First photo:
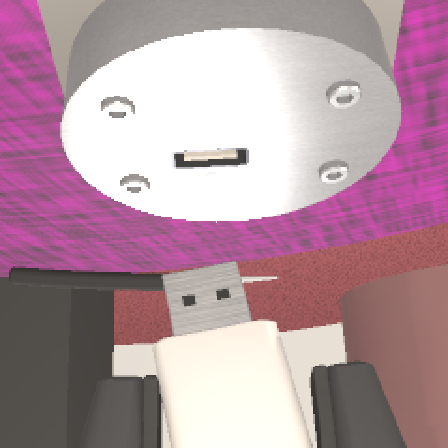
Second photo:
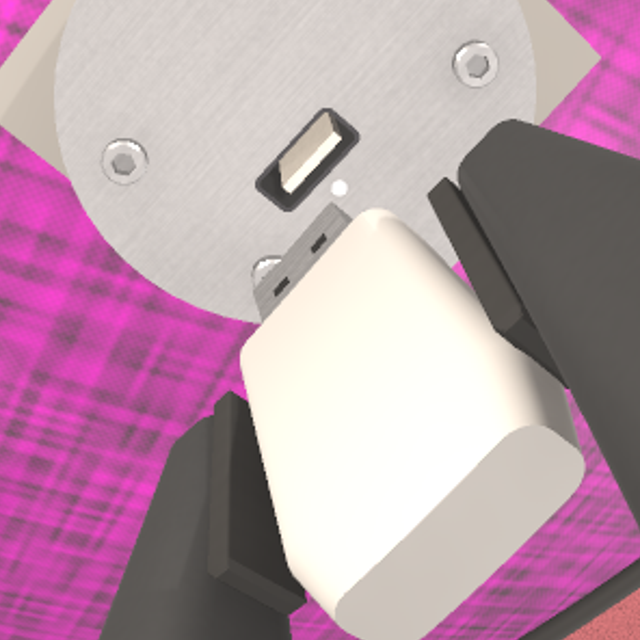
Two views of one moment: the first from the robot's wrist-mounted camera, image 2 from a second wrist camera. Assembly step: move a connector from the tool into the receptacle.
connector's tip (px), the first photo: (199, 272)
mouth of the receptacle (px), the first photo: (210, 158)
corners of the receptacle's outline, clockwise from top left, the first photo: (173, 152), (245, 148), (245, 163), (175, 167)
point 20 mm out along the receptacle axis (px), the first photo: (214, 254)
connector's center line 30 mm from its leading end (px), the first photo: (239, 440)
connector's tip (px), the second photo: (307, 259)
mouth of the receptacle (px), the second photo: (307, 160)
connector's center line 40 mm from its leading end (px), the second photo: (427, 482)
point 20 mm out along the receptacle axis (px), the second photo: (321, 228)
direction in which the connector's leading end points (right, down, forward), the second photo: [-0.10, -0.19, 0.98]
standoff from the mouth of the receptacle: 23 mm
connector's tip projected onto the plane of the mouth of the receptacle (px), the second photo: (293, 175)
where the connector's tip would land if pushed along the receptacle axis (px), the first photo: (196, 159)

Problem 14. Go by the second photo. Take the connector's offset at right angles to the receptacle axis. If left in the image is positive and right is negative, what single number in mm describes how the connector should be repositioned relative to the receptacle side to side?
-2 mm

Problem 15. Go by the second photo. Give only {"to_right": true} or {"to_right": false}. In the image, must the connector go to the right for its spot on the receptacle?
{"to_right": true}

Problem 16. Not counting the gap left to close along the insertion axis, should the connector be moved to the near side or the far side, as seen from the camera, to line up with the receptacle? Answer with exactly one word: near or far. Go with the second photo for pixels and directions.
near

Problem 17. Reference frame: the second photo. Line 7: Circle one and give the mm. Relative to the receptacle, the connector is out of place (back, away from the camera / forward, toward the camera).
Back, away from the camera, 2 mm

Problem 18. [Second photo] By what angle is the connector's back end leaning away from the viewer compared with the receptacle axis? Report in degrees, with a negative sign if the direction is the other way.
-6.2

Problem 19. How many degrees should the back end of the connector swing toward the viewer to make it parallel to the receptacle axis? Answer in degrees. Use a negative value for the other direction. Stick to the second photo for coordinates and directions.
-6.2

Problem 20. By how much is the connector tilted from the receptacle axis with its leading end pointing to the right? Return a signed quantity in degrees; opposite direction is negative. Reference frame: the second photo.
-7.1

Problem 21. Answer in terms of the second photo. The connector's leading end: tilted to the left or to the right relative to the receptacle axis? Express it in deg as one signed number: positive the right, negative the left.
-7.1
